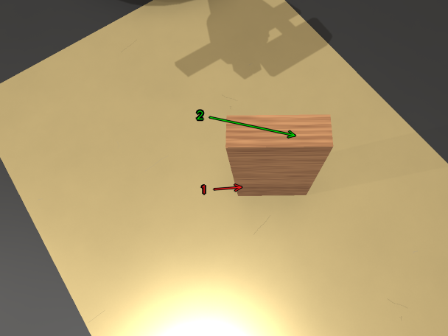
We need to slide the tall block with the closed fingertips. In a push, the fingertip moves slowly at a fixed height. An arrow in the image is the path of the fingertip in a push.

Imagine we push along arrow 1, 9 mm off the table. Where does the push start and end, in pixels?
From [214, 189] to [241, 187]

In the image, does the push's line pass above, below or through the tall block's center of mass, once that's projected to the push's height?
Through it

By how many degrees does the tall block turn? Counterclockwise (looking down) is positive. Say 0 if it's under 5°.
0
